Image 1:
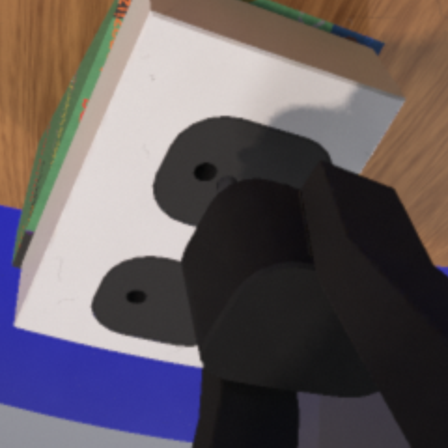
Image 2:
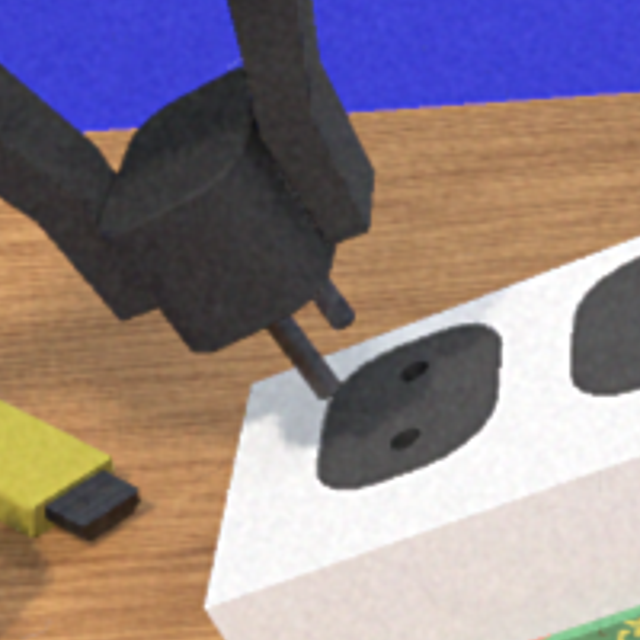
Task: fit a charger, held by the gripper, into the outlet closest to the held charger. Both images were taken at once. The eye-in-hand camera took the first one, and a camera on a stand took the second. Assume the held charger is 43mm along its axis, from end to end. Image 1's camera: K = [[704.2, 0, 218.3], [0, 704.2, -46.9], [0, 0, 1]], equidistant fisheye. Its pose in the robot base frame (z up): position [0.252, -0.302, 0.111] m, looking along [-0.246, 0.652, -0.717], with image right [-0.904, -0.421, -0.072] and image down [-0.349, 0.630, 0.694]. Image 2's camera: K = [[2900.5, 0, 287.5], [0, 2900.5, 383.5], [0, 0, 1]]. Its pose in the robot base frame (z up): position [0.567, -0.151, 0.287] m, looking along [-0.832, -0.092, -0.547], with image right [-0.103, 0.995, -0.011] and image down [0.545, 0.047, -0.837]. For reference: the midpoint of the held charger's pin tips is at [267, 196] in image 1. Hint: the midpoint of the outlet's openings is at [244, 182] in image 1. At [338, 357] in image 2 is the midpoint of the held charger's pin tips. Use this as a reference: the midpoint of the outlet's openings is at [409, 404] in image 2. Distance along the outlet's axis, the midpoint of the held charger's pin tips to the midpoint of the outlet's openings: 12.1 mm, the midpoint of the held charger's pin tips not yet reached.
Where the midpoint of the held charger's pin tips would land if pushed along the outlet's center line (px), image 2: [373, 417]
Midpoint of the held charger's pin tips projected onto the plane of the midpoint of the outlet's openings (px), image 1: [257, 161]
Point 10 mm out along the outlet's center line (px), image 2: [380, 354]
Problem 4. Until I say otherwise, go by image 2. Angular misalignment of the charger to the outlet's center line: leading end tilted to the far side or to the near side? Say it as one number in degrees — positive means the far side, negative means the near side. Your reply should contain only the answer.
-2
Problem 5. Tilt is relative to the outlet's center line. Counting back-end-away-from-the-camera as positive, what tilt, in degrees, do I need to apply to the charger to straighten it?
-2 degrees
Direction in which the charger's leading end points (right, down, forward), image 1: [-0.16, -0.24, 0.96]
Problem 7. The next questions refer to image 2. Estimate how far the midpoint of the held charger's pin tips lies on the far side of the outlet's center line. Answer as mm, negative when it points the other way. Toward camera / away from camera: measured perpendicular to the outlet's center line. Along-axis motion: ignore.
2.4
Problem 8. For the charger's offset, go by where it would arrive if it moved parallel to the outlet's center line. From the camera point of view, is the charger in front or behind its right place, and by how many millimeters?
Behind, 2.4 mm
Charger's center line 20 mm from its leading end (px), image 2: [266, 260]
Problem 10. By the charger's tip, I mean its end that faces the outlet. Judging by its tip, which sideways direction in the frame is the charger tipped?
Right
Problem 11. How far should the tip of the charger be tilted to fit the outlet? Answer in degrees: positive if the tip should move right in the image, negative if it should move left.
-6°
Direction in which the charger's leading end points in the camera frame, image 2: [0.55, 0.73, 0.41]
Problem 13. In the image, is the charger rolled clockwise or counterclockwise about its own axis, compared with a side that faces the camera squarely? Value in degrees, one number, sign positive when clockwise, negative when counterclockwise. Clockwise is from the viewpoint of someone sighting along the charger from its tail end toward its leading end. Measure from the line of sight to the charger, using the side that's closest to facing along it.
25
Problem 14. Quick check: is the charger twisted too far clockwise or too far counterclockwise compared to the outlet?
clockwise
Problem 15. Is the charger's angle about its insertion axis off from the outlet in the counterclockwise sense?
No.
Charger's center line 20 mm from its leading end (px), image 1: [292, 254]
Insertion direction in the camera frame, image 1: [-0.12, -0.34, 0.93]
